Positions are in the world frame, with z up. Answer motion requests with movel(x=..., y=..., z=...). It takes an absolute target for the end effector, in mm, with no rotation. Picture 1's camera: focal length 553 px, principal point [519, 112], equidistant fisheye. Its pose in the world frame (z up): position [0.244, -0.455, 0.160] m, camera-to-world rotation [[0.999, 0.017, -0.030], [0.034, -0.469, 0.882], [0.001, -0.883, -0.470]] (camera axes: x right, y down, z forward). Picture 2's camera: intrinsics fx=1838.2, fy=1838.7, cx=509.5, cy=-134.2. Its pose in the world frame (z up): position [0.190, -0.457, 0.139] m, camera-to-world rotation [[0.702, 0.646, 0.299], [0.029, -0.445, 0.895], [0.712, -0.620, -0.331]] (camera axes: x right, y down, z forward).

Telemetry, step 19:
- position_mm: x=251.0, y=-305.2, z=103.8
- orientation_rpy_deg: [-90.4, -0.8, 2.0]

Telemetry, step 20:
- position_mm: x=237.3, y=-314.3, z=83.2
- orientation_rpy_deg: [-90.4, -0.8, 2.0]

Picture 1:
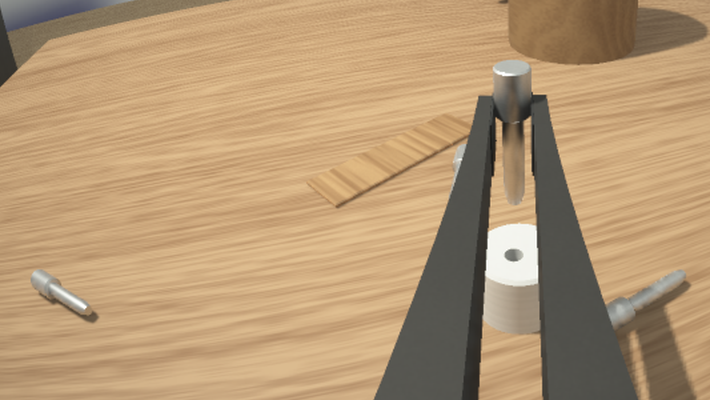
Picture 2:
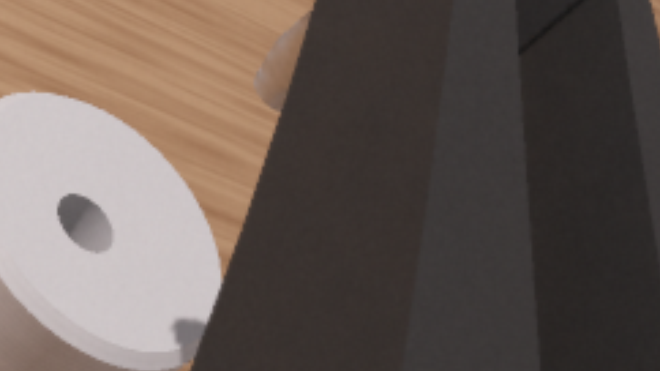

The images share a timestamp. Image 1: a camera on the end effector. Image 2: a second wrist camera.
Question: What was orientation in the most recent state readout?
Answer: [-90.4, -0.8, 2.0]
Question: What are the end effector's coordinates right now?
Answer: x=237.3, y=-314.3, z=83.2
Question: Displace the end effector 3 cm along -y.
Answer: movel(x=237.3, y=-344.3, z=83.2)
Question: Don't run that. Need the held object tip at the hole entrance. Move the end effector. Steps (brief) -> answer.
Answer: Now at x=237.3, y=-314.3, z=83.2
Move by x=-0.6, y=5.1, z=-27.8
x: 237.3 - 0.6 = 236.7
y: -314.3 + 5.1 = -309.2
z: 83.2 - 27.8 = 55.4
Answer: movel(x=236.7, y=-309.2, z=55.4)
